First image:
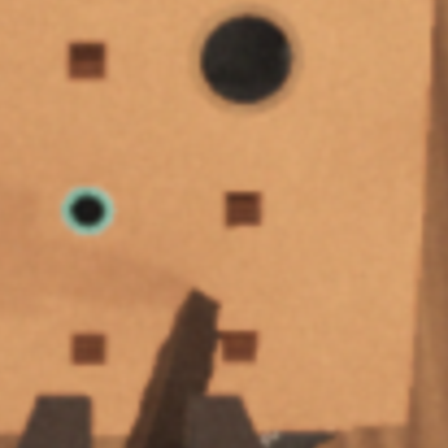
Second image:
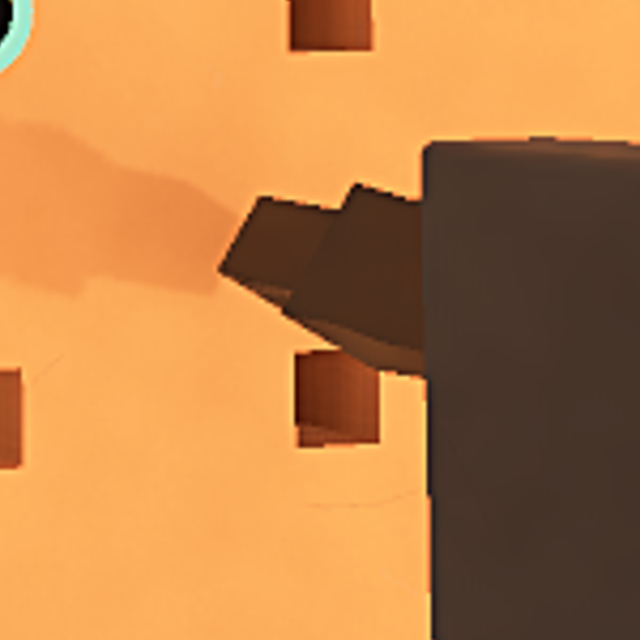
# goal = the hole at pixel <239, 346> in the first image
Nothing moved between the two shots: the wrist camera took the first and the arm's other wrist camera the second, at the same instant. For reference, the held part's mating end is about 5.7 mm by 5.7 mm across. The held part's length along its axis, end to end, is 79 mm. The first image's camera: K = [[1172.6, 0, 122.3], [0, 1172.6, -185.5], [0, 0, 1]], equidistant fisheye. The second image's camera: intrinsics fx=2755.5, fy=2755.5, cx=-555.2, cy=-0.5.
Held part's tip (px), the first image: (199, 306)
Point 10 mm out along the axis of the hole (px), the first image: (245, 372)
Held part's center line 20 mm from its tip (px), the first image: (184, 358)
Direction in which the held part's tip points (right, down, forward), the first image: [0.17, -0.01, 0.99]
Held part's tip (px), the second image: (272, 254)
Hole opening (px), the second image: (337, 397)
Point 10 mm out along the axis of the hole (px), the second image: (428, 418)
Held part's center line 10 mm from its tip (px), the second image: (337, 269)
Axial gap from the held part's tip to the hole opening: 4.7 mm
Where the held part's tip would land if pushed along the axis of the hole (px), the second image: (233, 248)
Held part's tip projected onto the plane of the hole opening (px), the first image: (197, 296)

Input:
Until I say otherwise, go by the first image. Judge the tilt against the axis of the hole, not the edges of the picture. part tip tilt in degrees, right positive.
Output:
9.7

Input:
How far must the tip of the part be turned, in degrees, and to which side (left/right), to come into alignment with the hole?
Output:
9.7 degrees, left

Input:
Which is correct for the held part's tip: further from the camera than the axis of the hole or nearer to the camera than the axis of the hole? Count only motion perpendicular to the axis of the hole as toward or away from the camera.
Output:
Nearer

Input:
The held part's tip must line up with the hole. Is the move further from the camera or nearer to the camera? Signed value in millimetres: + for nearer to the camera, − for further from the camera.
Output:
-11.5

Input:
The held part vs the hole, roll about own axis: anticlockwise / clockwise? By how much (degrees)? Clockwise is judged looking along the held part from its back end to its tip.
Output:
31.5° clockwise

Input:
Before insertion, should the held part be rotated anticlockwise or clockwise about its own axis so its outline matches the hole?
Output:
Anticlockwise

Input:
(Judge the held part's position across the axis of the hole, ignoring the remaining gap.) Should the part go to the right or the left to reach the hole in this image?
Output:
The right

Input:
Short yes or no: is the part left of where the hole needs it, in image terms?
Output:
Yes

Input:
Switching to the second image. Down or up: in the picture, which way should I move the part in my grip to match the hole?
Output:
down

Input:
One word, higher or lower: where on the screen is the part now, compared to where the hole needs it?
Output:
higher

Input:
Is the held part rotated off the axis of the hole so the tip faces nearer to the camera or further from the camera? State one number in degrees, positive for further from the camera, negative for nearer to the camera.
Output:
9.5

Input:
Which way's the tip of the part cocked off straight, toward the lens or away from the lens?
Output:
Away
